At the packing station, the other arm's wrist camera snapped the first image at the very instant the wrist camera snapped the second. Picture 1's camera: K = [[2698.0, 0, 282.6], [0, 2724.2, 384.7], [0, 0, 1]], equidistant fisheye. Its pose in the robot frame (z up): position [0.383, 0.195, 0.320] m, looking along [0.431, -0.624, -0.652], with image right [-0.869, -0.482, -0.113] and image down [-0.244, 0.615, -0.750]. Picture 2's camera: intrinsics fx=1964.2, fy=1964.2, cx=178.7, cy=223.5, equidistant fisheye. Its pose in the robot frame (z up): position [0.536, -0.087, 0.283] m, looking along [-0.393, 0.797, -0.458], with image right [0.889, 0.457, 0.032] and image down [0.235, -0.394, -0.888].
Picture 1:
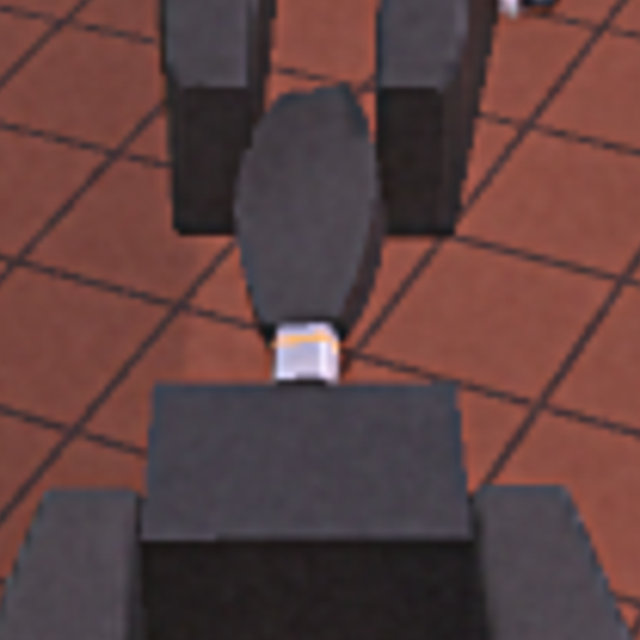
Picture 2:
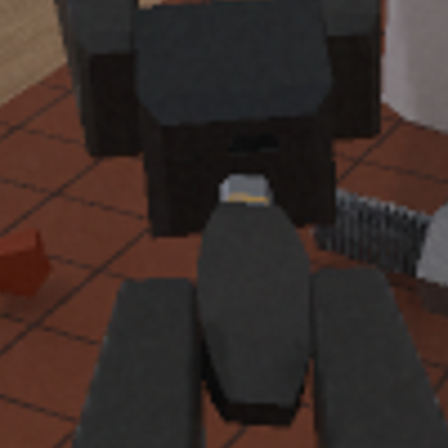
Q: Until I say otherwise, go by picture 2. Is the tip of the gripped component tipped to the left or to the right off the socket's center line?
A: right
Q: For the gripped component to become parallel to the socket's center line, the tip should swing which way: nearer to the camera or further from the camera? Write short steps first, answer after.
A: Tip at (246, 181)
30 mm back along its center line: (255, 354)
If it were straight, that would be at (269, 379)
The difference has a component of 24.4 px nearer to the camera
At about 8.43 px/mm, that's 24.4 / 8.43 = 2.9 mm
Its tail end leans asin(2.9 / 30) = 6° that way, so its tip points further from the camera
=> nearer
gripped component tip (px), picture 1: (300, 384)
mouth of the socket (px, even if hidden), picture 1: (282, 434)
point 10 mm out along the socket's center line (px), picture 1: (283, 359)
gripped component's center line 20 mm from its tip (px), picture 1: (309, 226)
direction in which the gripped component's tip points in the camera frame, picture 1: [-0.04, 0.60, -0.80]
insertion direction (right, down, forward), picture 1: [0.00, 0.52, -0.86]
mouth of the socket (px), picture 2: (254, 144)
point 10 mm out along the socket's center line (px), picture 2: (261, 201)
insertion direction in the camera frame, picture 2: [-0.04, -0.60, 0.80]
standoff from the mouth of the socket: 6.5 mm
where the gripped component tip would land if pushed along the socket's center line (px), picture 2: (242, 145)
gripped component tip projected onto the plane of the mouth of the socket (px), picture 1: (301, 434)
